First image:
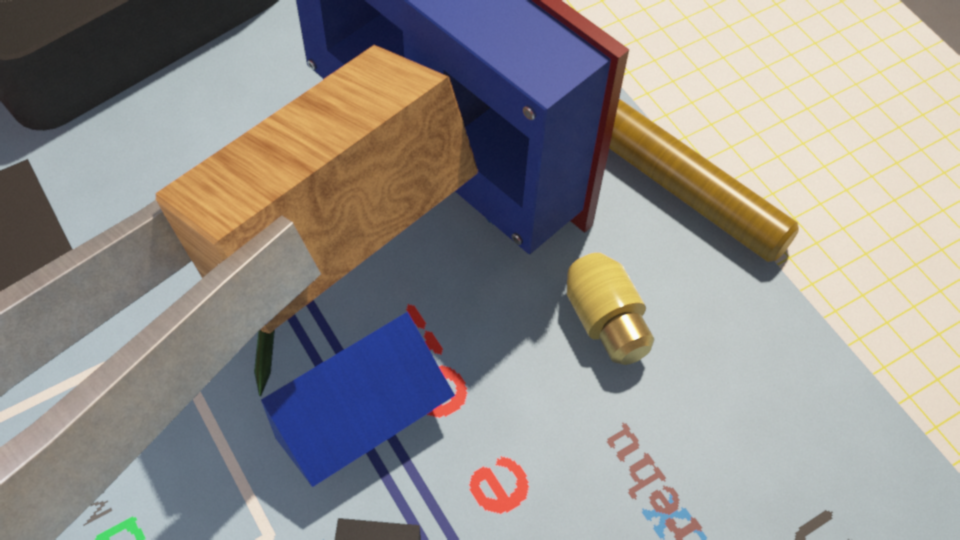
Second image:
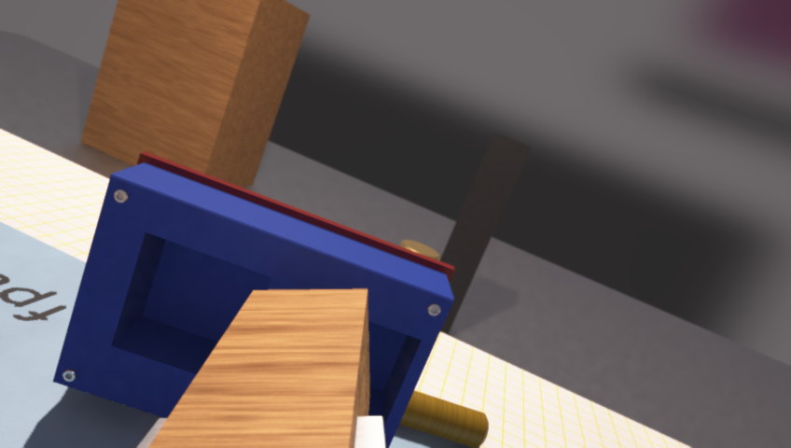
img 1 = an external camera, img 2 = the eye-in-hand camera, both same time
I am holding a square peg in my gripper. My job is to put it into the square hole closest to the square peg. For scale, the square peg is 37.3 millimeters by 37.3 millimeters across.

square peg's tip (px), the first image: (428, 107)
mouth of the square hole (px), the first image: (484, 140)
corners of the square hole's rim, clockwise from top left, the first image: (443, 69), (529, 138), (522, 208), (444, 143)
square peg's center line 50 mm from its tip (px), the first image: (307, 195)
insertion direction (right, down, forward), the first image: [0.71, -0.60, 0.37]
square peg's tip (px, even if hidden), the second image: (313, 340)
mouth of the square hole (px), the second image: (352, 368)
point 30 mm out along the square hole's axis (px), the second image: (347, 416)
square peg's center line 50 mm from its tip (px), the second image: (286, 427)
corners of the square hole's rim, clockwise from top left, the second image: (320, 303), (421, 340), (382, 429), (284, 395)
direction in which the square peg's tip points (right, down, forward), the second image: [0.00, -0.23, 0.97]
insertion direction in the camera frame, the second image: [-0.02, -0.24, 0.97]
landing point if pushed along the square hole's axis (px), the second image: (316, 329)
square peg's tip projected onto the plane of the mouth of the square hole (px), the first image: (448, 93)
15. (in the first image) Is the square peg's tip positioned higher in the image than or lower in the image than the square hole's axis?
higher
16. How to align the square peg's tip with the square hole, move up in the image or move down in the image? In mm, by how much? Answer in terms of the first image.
down, 19 mm
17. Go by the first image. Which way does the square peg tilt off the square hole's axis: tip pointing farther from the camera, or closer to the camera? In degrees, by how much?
closer, 1°
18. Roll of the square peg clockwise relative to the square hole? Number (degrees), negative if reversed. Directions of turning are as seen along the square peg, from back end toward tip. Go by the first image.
-22
